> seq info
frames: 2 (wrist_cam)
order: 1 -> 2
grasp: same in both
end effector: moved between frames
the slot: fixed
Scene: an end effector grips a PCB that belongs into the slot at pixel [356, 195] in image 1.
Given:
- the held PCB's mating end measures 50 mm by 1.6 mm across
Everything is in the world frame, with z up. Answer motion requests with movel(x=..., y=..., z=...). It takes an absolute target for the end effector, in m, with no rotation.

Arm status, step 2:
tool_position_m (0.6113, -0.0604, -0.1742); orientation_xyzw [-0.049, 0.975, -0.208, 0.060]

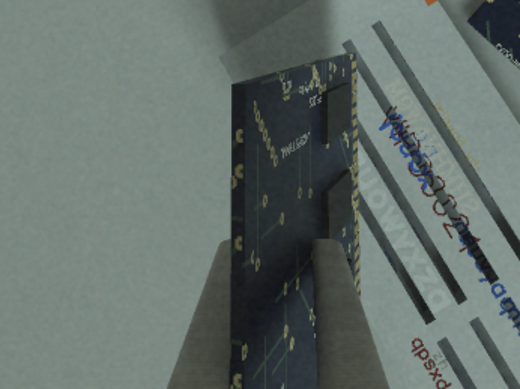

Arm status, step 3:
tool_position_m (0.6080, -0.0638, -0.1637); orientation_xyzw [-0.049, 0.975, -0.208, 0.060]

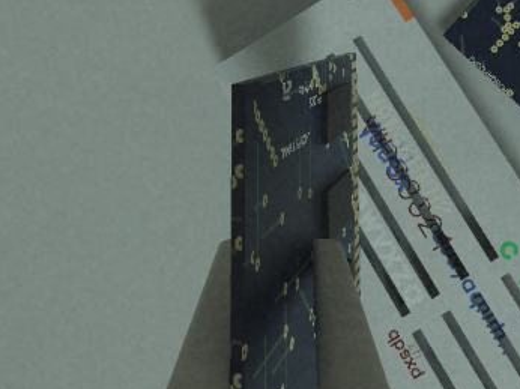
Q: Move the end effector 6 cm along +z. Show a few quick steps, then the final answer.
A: Now at (0.6080, -0.0638, -0.1637)
Move by (0.0000, 0.0000, 0.0600)
x: 0.6080 + 0.0000 = 0.6080
y: -0.0638 + 0.0000 = -0.0638
z: -0.1637 + 0.0600 = -0.1037
Final answer: movel(x=0.6080, y=-0.0638, z=-0.1037)
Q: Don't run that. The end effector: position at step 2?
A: (0.6113, -0.0604, -0.1742)
